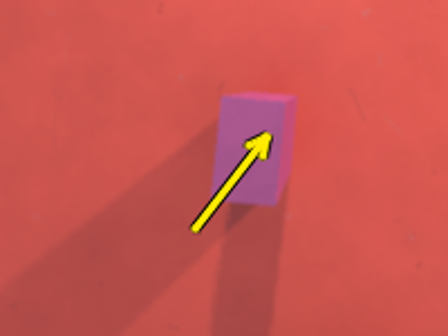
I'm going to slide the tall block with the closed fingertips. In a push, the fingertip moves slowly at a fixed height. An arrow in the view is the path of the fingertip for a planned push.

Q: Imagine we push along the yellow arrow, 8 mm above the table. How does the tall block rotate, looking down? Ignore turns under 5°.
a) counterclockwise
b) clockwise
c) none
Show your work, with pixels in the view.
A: The push goes from [195, 228] to [266, 136].
In the view, it goes mostly up.
The center of mass is at [261, 139]. Projected to the push's height, it's at [269, 132].
The push's line passes through the center of mass.
Pushing up, through the center of mass, slides it with almost no turn.
Answer: c
